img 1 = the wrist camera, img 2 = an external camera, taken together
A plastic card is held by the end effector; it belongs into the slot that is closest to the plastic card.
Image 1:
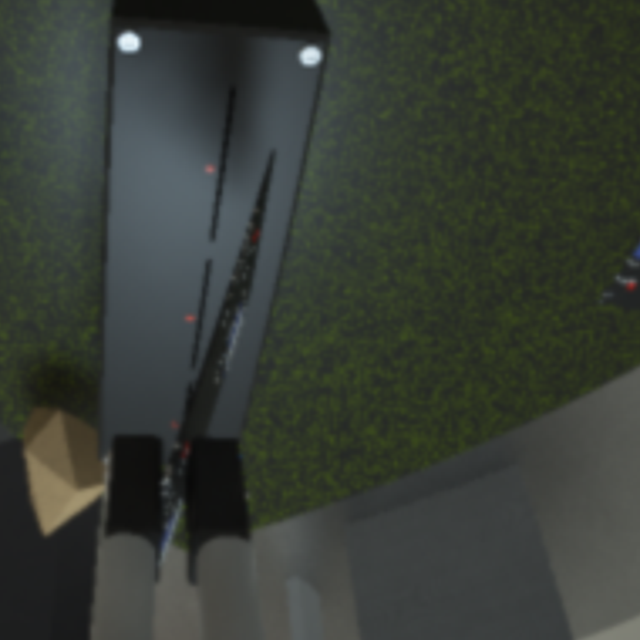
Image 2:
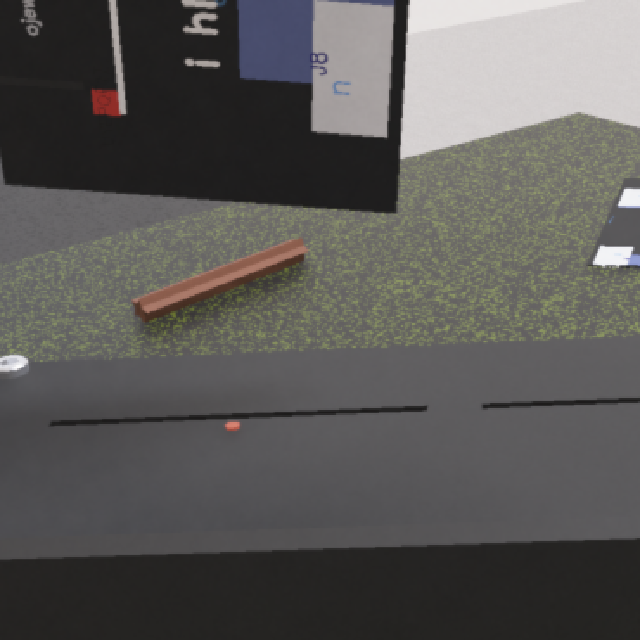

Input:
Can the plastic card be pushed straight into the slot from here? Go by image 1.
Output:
Not yet. Tilt the plastic card's rear end 18 deg right and 5 deg towards the camera, pivoting on its leading end. Shift the plastic card 8.6 mm left. Then slide it straight in.
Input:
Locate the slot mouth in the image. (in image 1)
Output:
[222, 168]
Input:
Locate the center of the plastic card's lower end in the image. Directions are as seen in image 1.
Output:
[260, 227]
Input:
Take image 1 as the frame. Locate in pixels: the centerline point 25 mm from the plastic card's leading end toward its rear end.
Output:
[238, 300]
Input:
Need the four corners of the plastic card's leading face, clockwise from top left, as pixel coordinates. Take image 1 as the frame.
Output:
[271, 153], [275, 154], [251, 289], [248, 288]
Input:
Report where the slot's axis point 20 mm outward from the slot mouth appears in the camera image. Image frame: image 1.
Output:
[226, 210]
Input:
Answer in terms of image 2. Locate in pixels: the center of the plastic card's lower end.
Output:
[202, 198]
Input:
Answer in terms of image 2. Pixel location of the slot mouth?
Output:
[237, 416]
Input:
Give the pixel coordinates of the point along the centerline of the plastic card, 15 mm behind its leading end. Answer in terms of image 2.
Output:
[196, 102]
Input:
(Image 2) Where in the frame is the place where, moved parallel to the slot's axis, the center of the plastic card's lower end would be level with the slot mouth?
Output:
[230, 392]
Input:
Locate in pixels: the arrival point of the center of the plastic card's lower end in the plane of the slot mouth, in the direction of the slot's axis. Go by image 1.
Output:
[251, 164]
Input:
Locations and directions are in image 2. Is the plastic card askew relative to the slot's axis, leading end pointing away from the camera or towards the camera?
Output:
away
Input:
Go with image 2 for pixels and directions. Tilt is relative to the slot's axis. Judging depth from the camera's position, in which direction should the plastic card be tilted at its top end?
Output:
Away from the camera's position
